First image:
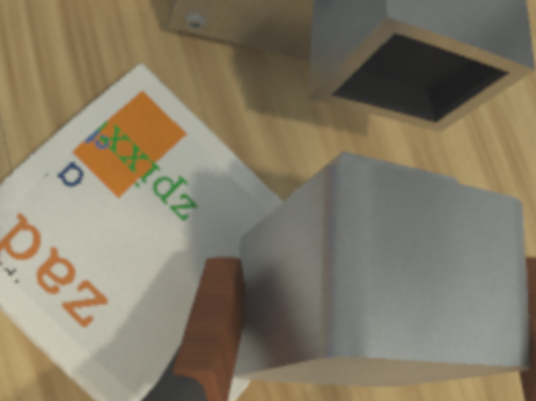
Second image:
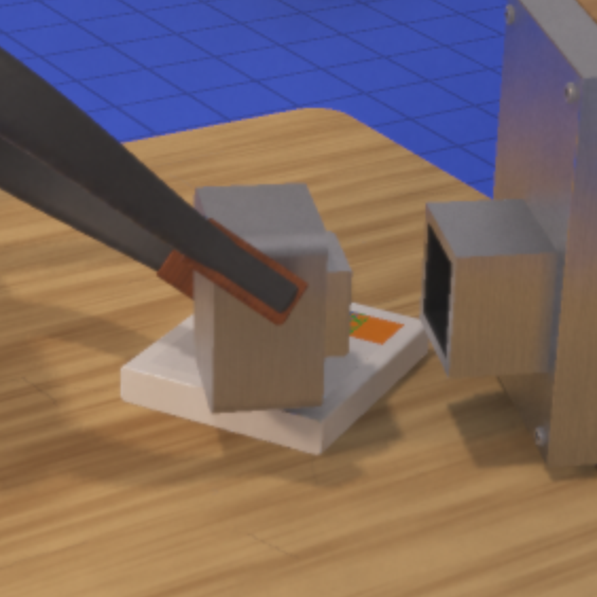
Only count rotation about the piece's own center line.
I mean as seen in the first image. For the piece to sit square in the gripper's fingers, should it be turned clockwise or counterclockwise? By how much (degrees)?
Counterclockwise, 29°
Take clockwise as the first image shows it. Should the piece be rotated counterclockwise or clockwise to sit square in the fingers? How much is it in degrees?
Counterclockwise, 29°
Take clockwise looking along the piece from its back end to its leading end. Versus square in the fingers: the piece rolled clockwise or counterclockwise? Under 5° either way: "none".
Clockwise
